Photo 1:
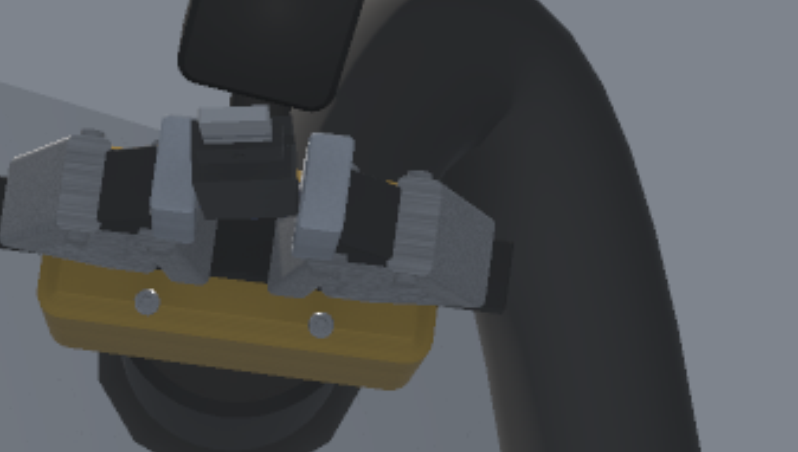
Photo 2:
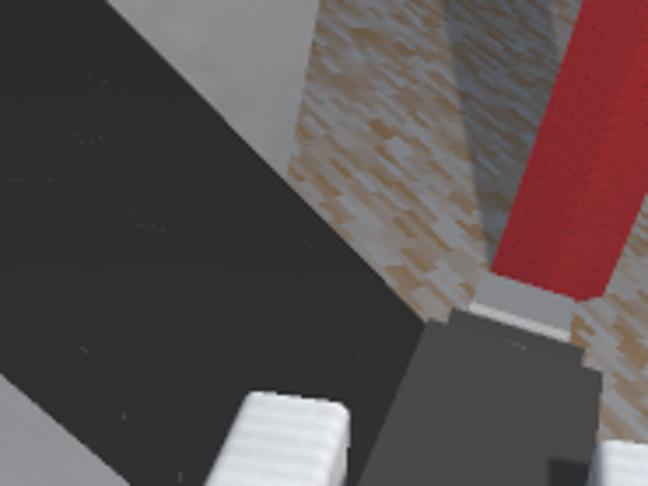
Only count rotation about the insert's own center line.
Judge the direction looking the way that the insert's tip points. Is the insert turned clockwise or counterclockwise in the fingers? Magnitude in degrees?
9° clockwise

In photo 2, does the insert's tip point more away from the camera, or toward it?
away
